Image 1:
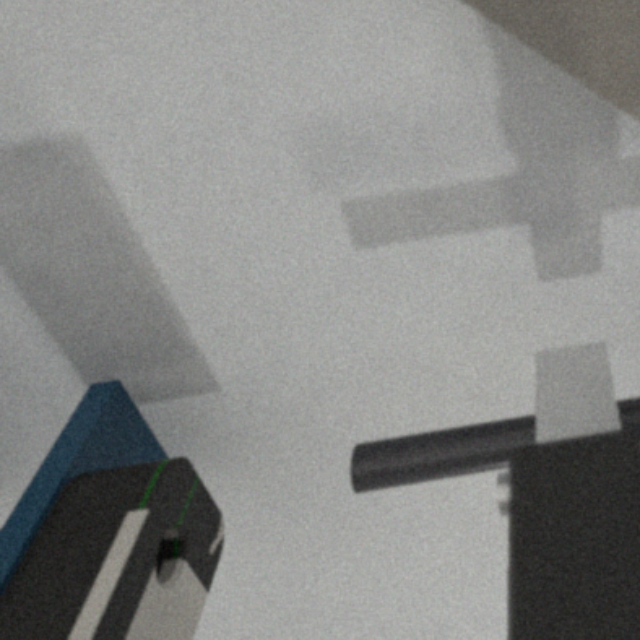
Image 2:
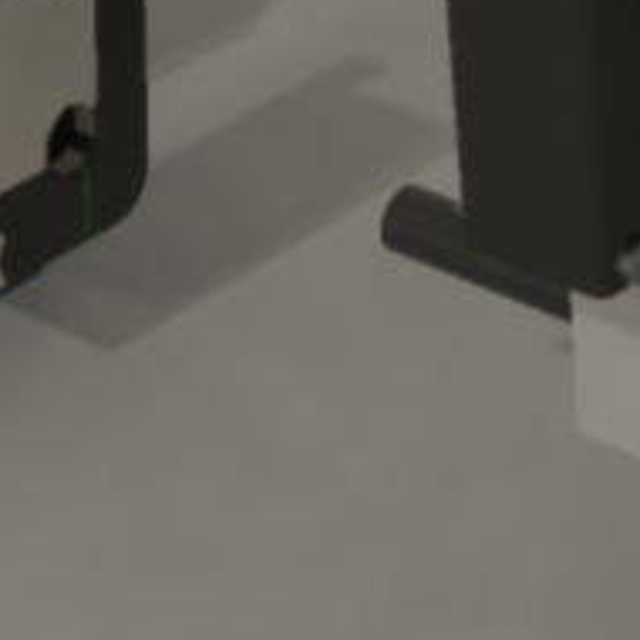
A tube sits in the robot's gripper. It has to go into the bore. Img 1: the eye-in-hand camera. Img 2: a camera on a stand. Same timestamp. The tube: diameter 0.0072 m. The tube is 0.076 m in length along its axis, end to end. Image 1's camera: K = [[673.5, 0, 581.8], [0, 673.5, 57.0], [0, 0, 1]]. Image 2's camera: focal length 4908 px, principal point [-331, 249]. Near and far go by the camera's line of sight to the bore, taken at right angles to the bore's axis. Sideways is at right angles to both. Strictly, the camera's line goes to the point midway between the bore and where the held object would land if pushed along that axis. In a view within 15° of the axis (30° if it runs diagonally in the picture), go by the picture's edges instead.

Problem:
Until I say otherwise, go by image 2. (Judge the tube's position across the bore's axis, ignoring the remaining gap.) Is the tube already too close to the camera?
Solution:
No
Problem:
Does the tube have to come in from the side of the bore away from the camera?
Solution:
Yes
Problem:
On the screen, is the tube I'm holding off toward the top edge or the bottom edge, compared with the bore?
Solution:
top
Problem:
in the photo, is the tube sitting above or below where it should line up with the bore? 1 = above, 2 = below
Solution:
1
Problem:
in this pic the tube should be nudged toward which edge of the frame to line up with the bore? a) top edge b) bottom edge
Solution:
b
